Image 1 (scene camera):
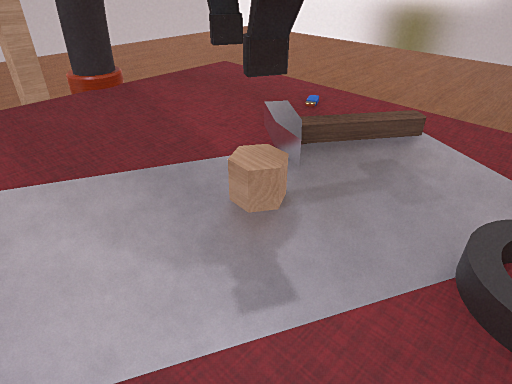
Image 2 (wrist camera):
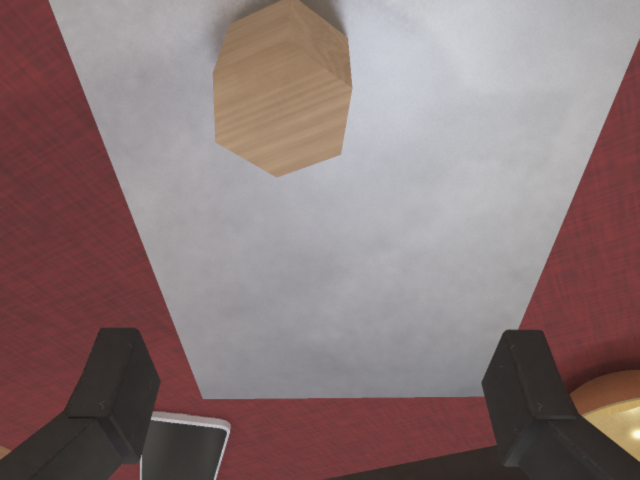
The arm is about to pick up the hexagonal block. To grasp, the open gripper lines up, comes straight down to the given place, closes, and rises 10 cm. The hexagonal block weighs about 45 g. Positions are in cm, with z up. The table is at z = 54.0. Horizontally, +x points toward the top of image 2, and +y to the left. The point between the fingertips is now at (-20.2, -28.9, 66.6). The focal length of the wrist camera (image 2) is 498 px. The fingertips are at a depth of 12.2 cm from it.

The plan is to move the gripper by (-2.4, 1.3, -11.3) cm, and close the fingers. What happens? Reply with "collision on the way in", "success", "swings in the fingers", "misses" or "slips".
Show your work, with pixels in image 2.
Open fingertips: (197, 165) and (386, 166)
Their height above the table: 1.3 cm
Way in: clear.
Between the pads: nothing. They close 0.4 cm to the side of it.
Answer: misses

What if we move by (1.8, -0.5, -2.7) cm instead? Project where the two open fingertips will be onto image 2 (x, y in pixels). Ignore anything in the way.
(178, 226) and (500, 227)

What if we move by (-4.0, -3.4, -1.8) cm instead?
(297, 376) and (552, 377)

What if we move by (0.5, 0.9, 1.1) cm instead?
(92, 385) and (465, 387)

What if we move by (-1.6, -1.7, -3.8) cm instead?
(244, 281) and (503, 283)
